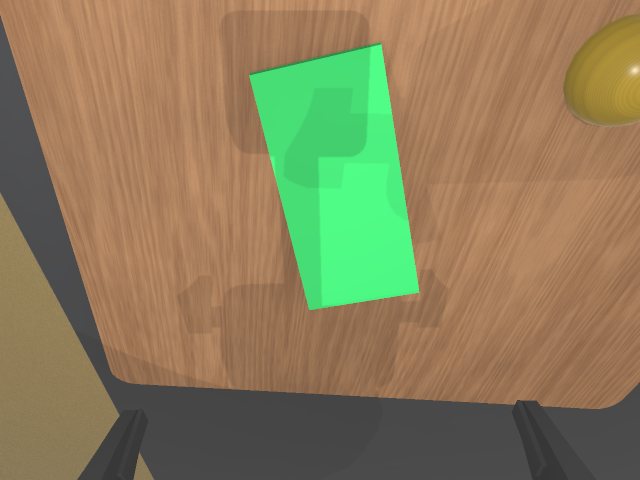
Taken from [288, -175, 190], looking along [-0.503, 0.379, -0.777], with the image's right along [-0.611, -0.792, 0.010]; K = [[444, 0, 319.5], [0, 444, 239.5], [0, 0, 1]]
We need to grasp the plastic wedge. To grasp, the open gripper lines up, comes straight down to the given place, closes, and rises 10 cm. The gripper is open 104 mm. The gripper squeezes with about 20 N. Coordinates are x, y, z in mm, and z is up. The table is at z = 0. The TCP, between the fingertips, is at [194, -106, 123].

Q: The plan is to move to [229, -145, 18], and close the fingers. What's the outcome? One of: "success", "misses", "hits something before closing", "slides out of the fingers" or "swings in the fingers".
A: misses
